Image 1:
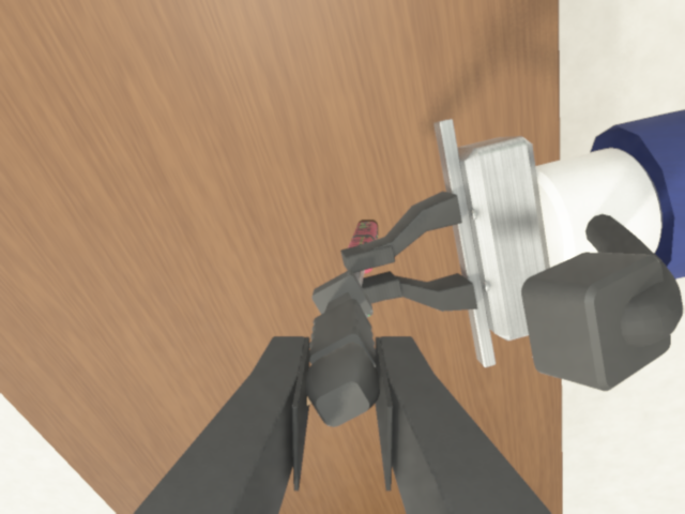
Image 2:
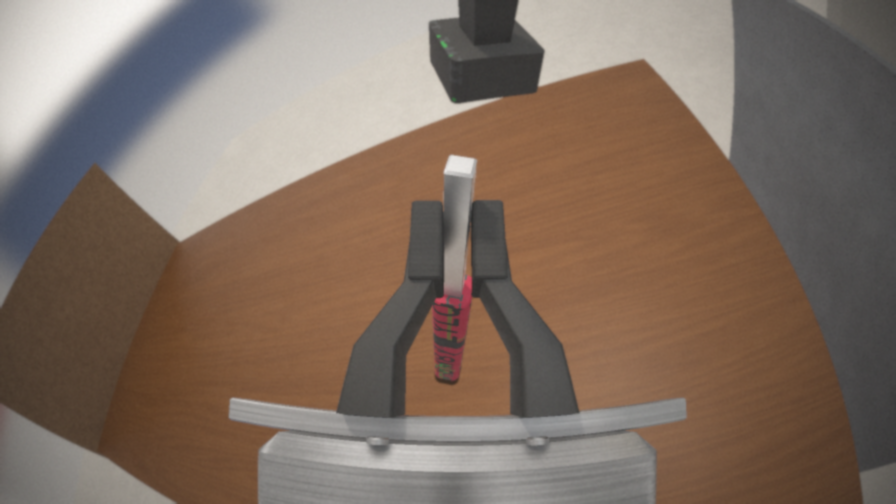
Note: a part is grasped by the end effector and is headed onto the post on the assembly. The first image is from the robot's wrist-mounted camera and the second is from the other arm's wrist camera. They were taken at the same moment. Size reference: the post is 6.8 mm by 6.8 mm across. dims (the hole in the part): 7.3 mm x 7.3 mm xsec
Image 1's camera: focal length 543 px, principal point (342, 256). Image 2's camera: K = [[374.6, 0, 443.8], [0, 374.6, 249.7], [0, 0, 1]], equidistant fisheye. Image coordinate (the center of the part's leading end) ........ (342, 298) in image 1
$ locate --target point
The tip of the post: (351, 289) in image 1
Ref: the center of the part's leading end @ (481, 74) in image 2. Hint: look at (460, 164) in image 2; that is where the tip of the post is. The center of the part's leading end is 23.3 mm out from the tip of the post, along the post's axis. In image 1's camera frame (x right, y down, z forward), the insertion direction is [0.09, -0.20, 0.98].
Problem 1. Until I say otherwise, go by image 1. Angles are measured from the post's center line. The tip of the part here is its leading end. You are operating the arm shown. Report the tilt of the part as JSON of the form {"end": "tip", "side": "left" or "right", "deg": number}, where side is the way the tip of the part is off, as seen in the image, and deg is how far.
{"end": "tip", "side": "left", "deg": 5}
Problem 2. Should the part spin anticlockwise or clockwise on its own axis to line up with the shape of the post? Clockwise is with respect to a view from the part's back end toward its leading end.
clockwise
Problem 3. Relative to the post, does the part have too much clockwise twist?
No.
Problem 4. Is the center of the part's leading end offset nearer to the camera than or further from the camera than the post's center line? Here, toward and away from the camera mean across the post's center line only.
nearer
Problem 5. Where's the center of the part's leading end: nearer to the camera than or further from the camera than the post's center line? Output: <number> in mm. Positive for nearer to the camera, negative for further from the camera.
2.3
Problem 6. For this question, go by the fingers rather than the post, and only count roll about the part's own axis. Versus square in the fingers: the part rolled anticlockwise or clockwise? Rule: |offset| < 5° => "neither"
anticlockwise
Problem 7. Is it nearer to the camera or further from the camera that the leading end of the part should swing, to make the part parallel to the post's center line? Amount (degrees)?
2° nearer
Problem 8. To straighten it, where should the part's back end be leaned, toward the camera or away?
It should be leaned away from the camera.
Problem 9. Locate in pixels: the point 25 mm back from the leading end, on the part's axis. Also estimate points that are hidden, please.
(342, 318)
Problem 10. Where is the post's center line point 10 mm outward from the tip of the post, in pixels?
(349, 295)
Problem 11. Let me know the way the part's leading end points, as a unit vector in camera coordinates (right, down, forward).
[0.00, -0.20, 0.98]
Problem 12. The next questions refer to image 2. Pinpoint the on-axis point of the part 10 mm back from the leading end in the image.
(484, 30)
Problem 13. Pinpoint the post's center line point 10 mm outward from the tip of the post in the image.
(462, 130)
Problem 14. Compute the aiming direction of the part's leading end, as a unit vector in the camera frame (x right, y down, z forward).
[0.01, 0.51, 0.86]
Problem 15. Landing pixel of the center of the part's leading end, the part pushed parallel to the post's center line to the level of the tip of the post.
(474, 162)
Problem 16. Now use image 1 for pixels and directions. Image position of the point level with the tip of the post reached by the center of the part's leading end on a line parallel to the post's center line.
(347, 282)
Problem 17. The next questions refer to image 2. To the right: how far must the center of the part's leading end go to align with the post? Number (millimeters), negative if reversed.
-3.0
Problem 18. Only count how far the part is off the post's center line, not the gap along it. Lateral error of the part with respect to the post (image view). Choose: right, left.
Right
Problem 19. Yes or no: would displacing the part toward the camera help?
Yes
